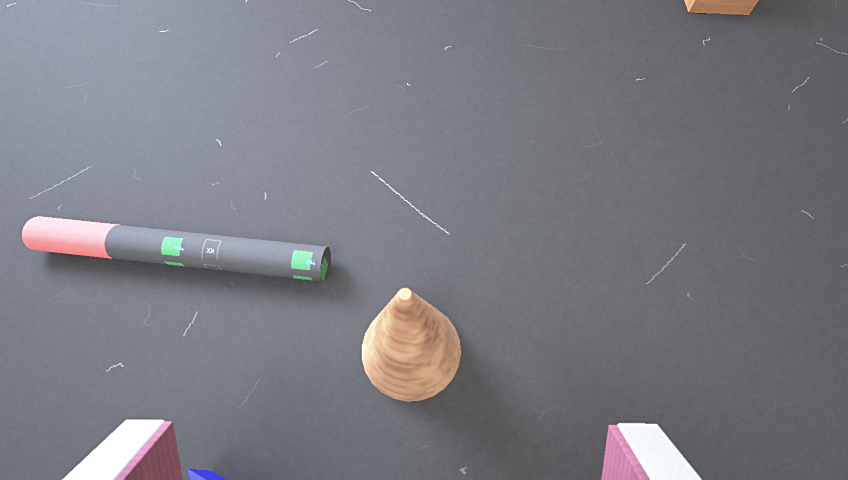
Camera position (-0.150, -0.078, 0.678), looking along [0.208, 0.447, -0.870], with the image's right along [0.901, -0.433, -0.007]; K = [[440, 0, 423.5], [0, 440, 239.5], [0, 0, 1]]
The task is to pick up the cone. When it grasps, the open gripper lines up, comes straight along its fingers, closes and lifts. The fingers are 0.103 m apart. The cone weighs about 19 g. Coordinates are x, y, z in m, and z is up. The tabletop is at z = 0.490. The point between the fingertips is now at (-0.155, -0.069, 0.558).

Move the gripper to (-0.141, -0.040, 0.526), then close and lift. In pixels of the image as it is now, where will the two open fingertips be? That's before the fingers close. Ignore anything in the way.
(253, 357) and (552, 359)

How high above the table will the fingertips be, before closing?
0.036 m

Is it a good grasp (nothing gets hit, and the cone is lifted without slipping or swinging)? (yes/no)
no

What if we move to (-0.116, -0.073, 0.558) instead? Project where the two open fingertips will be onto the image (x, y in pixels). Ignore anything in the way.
(338, 400) and (738, 403)

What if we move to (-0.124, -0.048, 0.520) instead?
(311, 363) and (601, 365)
